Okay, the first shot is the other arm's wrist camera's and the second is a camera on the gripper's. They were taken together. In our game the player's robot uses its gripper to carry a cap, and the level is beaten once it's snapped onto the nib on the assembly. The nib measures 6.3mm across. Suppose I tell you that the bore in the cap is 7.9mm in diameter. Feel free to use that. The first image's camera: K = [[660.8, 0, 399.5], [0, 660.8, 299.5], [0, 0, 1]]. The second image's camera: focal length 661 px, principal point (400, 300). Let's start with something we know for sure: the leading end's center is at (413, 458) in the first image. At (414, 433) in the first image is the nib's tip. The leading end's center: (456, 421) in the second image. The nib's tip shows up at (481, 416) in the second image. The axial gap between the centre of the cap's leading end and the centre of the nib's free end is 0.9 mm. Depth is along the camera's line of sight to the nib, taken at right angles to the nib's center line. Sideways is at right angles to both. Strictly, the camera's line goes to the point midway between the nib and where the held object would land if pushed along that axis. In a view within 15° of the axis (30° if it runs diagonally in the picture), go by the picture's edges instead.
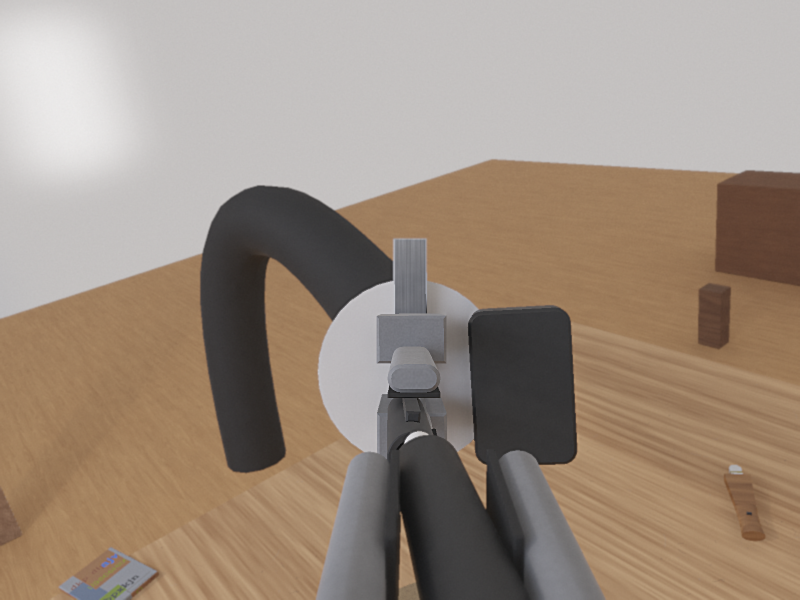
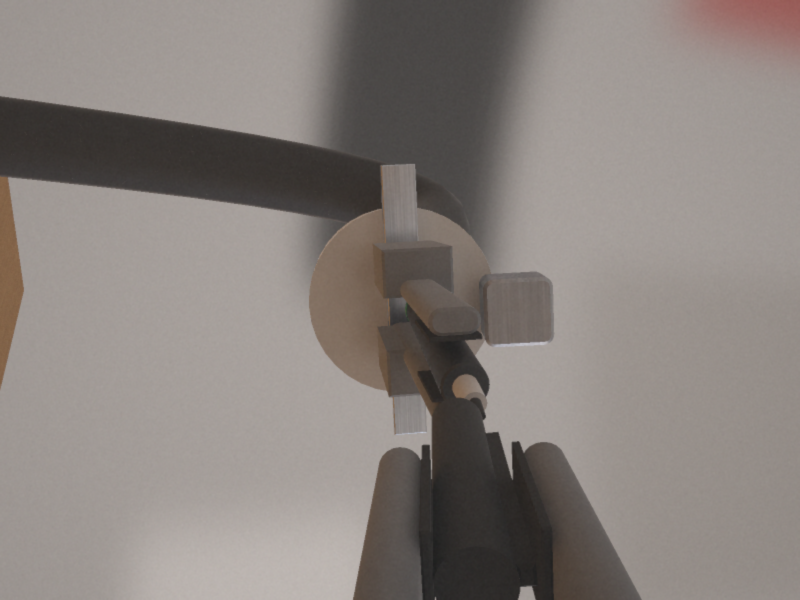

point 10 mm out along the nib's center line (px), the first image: (409, 418)
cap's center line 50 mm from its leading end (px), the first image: (406, 416)
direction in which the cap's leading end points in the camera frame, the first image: [0.02, -0.01, -1.00]
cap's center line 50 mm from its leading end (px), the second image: (472, 551)
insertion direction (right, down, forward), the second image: [-0.10, -0.24, 0.97]
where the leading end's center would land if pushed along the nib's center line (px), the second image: (456, 419)
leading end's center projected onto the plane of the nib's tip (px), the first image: (413, 460)

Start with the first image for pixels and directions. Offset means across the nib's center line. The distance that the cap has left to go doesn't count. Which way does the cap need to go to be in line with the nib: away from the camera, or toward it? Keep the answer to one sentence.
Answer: It needs to go toward the camera.

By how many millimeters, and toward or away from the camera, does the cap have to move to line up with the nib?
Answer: 5.2 mm toward the camera.

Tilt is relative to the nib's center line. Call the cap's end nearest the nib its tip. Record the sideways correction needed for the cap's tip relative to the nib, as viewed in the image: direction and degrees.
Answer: Right, 1.8°

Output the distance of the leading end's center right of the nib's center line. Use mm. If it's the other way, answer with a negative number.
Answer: -1.8

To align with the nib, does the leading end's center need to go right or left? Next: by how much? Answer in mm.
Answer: right, 1.8 mm

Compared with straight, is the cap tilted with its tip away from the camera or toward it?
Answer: It's tilted with its tip toward the camera.

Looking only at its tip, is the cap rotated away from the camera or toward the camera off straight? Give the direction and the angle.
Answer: Toward the camera, 9.1°
